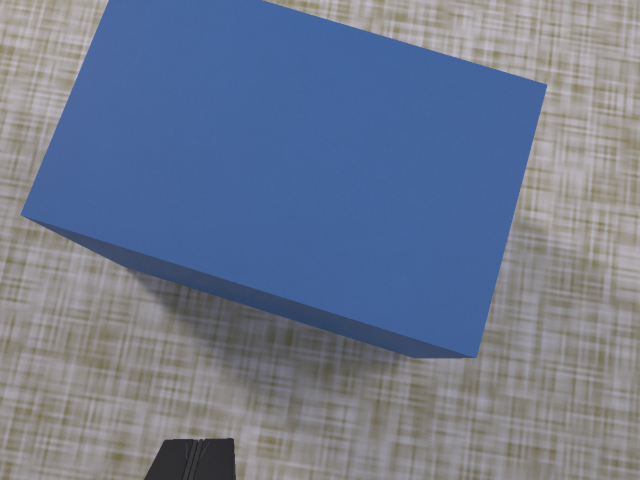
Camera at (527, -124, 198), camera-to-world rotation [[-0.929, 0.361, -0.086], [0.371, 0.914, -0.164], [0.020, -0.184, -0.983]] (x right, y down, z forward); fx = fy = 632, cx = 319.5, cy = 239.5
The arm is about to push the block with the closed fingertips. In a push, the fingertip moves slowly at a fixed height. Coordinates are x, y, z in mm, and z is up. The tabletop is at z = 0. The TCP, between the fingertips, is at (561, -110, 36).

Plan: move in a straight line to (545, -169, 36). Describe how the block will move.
It slides, and turns clockwise by about 20° (seen from above).

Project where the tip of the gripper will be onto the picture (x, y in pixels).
(181, 220)

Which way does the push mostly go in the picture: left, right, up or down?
up

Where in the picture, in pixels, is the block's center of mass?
(294, 193)

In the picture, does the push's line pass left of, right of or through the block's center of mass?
Left of it
